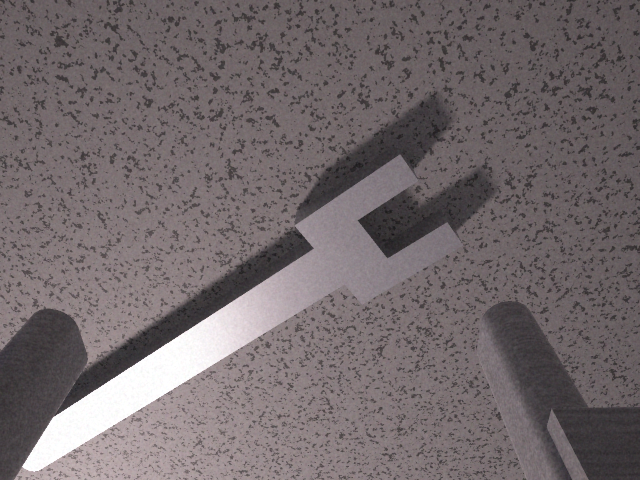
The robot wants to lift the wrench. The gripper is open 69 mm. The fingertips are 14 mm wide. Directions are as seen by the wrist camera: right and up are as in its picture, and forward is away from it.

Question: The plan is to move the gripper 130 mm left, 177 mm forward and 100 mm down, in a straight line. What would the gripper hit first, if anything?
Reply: Nothing

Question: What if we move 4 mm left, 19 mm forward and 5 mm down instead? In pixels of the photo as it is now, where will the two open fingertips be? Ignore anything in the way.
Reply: (110, 339) and (427, 334)

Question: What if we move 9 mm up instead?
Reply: (87, 283) and (476, 276)

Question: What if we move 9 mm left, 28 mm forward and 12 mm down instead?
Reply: (103, 362) and (398, 358)
